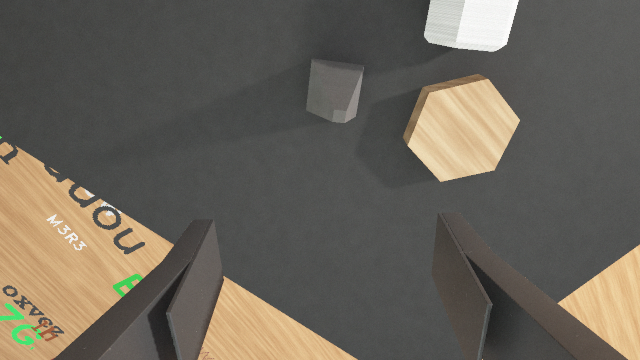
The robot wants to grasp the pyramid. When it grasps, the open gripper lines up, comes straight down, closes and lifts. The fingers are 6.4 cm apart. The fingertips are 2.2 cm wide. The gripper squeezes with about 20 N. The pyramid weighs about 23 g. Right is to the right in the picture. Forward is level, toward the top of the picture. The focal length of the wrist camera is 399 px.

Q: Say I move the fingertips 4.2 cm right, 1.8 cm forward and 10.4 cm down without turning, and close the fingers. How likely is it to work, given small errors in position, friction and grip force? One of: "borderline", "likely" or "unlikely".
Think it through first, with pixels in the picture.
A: Open fingertips: (342, 105) and (466, 101)
Their height above the table: 4.2 cm
Way in: a finger hits the pyramid at (344, 123).
Answer: unlikely

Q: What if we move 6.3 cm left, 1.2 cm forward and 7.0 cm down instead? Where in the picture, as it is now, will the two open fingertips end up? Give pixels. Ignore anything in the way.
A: (109, 136) and (253, 132)

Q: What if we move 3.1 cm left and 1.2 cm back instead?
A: (122, 283) and (328, 278)
